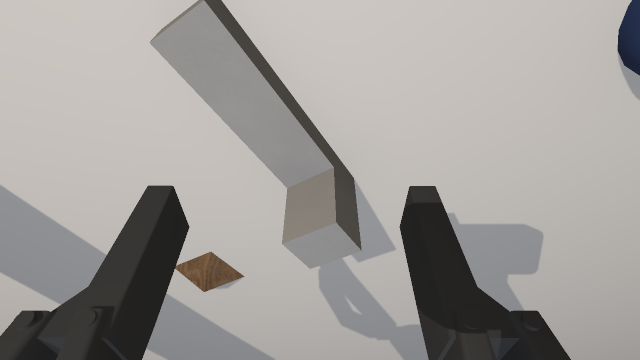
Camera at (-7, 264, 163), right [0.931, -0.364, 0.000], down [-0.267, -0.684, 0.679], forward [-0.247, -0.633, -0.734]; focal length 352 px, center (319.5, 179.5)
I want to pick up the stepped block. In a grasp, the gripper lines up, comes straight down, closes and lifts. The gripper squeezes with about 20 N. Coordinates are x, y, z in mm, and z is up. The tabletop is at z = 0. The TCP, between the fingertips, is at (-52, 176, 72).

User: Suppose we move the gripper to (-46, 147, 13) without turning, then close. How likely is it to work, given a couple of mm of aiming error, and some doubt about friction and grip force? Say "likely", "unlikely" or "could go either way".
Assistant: unlikely

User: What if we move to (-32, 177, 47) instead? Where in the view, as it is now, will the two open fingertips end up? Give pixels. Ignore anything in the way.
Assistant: (236, 148) and (439, 148)

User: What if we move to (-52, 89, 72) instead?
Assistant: (281, 310) and (438, 310)

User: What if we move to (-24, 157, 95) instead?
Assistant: (263, 271) and (507, 271)

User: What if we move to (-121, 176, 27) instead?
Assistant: (96, 177) and (257, 177)

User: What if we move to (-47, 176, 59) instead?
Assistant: (201, 180) and (410, 180)

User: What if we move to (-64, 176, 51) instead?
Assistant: (172, 179) and (366, 179)

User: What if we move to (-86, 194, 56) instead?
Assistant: (94, 170) and (302, 170)
